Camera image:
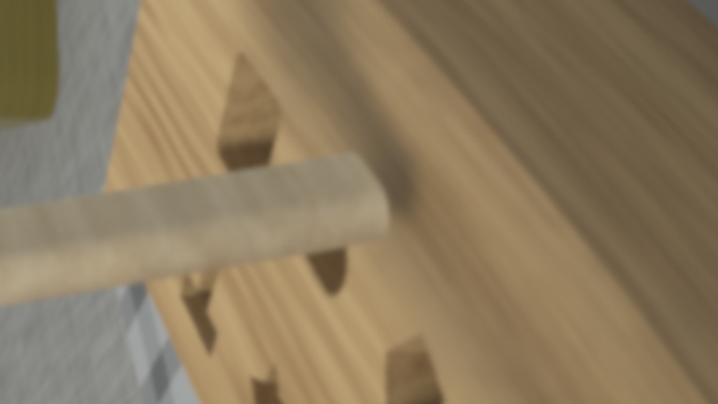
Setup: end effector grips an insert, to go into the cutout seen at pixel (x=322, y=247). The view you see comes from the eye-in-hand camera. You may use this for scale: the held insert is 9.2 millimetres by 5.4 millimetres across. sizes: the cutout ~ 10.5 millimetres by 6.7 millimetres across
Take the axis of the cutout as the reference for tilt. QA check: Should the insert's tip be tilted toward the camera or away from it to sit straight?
The tip should be tilted 5° away from the camera.
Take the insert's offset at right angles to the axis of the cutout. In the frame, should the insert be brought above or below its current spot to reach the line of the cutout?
Below
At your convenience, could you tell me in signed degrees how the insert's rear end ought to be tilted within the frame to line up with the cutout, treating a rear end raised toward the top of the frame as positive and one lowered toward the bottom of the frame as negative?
+8°
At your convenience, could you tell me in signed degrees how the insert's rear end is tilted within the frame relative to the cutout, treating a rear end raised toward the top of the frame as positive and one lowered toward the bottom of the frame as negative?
-8°
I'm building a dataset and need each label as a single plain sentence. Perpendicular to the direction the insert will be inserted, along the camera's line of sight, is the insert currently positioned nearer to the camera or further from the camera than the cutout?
It is positioned nearer to the camera.
